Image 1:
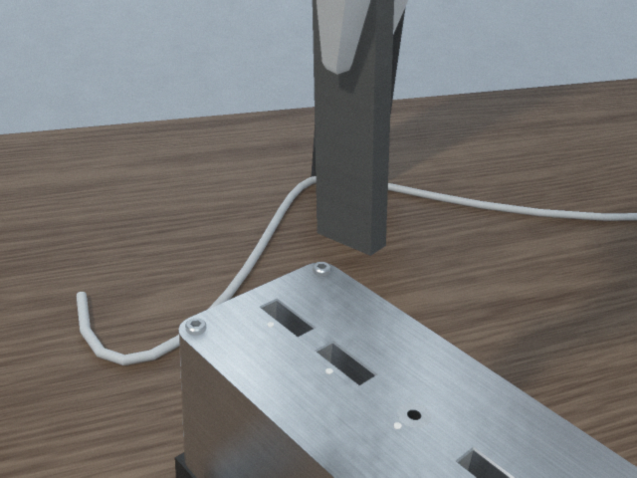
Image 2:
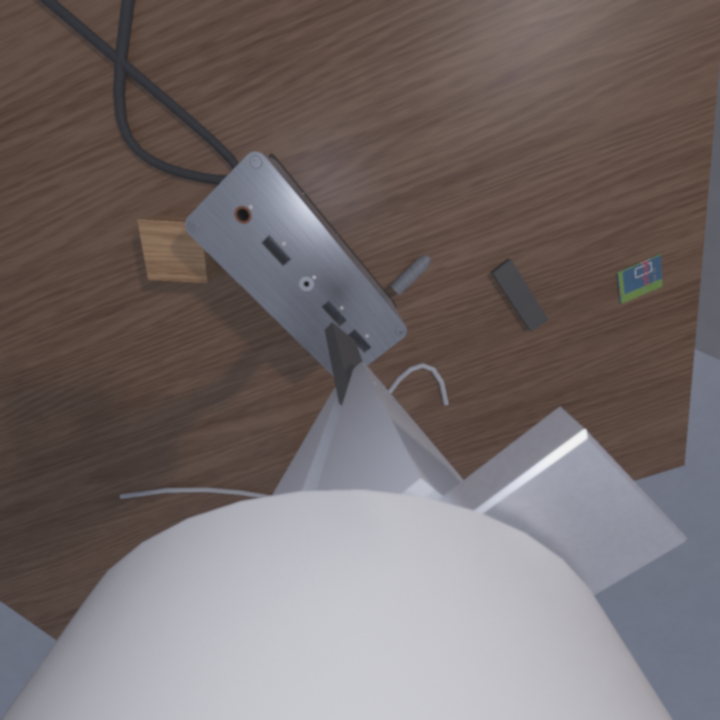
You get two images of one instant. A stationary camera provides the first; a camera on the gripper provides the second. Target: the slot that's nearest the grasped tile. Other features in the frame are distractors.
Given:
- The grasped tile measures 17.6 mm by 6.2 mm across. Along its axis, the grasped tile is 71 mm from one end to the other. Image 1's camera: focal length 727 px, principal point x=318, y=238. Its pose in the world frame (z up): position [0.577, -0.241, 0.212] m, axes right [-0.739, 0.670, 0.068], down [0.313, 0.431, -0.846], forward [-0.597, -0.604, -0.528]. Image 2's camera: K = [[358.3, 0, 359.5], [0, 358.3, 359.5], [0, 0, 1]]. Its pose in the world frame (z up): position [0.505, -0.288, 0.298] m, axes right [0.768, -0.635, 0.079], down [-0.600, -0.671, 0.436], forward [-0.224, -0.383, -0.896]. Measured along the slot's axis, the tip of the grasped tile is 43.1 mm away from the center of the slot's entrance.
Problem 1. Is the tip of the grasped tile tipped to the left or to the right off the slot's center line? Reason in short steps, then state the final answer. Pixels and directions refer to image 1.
Tip at x=350, y=240
30 mm back along its center line: x=351, y=129
If it were straight, that would be at x=362, y=131
The difference has a component of 11.3 px to the left
At about 4.27 px/mm, that's 11.3 / 4.27 = 2.6 mm
Its back end leans asin(2.6 / 30) = 5° that way, so its tip points to the right
=> Right
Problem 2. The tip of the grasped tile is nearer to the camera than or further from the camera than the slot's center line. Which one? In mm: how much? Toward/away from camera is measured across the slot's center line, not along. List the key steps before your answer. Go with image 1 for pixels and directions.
Image 1: tip at x=350, y=240, slot at x=345, y=362
Image 2: tip at x=340, y=335, slot at x=334, y=314
Let g be the gap along the axis, d the offset away from image 1's camera, and s the offset to the right in image 1
s ≈ -2.3 mm
In image 1 it looks 30.7 mm out along the axis: 0.75 g + 0.66 d = 30.7
In image 2 it looks 11.7 mm out along the axis: 0.32 g + 0.94 d - 0.15 s = 11.7
Solving: g = 43.3 mm, d = -2.6 mm
=> Nearer, 2.6 mm
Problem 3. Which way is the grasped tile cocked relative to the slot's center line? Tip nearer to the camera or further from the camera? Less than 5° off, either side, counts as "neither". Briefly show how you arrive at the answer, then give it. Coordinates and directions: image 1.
Tip at x=350, y=240
30 mm back along its center line: x=351, y=129
If it were straight, that would be at x=362, y=131
The difference has a component of 1.1 px further from the camera
At about 1.7 px/mm, that's 1.1 / 1.7 = 0.6 mm
Its back end leans asin(0.6 / 30) = 1° that way, so its tip points nearer to the camera
=> neither
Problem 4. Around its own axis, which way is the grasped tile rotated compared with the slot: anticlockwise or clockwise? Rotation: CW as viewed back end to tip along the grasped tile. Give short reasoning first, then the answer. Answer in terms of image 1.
Across its tip, its midline runs from x=324, y=229 to x=378, y=251
Matched to the slot, that would run from x=327, y=227 to x=375, y=252
So it's rolled about 6° anticlockwise
=> Anticlockwise
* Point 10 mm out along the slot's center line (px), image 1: x=348, y=335
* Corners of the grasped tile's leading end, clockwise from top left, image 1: x=317, y=233, x=332, y=224, x=386, y=246, x=370, y=256
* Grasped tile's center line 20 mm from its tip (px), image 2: x=344, y=351
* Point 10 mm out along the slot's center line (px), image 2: x=334, y=319
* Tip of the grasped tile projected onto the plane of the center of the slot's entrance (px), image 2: x=338, y=310
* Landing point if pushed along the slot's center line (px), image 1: x=337, y=367
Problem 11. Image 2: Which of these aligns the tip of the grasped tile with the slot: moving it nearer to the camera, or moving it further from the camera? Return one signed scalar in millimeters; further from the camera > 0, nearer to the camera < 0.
2.1
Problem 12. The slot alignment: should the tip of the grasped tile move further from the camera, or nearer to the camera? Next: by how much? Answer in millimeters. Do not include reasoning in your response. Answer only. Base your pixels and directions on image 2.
Further, 2.1 mm
